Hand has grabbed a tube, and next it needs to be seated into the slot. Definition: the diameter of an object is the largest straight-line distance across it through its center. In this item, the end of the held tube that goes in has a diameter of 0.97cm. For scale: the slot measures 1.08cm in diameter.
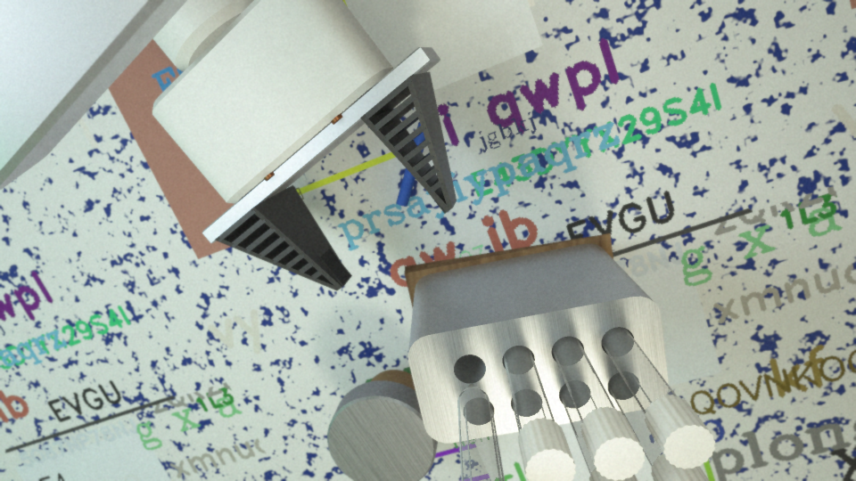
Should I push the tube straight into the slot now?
Yes. It's lined up and straight, so guide it straight in.
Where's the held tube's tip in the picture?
(471, 387)
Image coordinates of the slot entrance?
(469, 369)
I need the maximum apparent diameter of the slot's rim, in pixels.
32 px
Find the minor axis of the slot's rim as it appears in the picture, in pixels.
29 px
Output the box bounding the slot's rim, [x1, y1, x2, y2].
[453, 354, 485, 383]
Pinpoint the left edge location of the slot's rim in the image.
(453, 370)
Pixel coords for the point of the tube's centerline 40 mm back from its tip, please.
(480, 470)
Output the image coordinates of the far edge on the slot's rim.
(471, 383)
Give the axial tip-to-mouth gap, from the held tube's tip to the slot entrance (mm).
11.7 mm
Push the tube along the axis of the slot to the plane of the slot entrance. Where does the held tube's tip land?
(469, 369)
